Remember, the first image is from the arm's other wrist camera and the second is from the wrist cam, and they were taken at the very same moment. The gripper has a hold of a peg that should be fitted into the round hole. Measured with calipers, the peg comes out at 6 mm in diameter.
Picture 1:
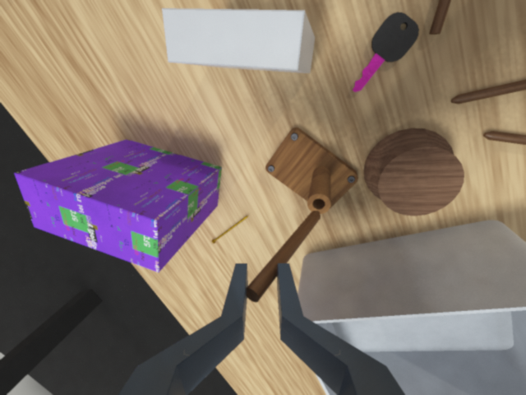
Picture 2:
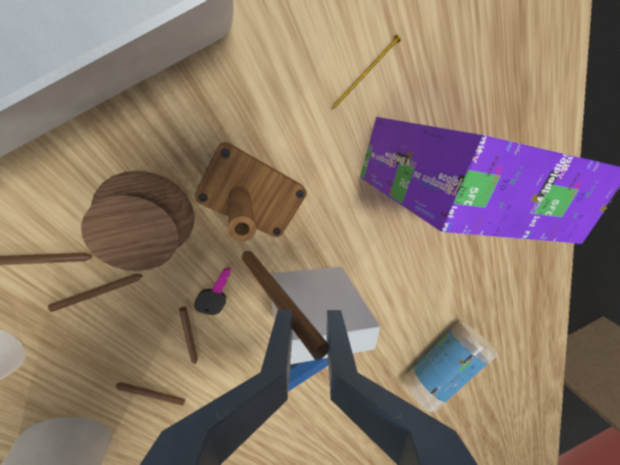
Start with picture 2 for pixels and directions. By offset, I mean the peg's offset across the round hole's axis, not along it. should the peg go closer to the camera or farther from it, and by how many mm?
closer to the camera, 4.0 mm

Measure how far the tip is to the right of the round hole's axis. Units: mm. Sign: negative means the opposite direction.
+0.5

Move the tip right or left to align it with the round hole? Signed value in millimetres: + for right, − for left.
-0.5
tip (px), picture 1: (317, 212)
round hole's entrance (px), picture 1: (318, 204)
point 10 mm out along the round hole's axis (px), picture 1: (318, 212)
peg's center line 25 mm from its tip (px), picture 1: (299, 235)
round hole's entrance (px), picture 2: (242, 229)
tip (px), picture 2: (245, 253)
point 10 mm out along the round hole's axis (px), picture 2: (242, 238)
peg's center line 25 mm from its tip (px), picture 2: (266, 280)
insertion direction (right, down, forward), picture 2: [-0.25, -0.45, 0.86]
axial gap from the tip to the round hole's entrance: 18.1 mm
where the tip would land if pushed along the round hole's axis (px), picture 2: (243, 236)
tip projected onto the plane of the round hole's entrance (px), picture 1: (319, 198)

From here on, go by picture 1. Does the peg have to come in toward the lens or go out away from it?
out

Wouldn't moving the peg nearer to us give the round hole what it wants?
No
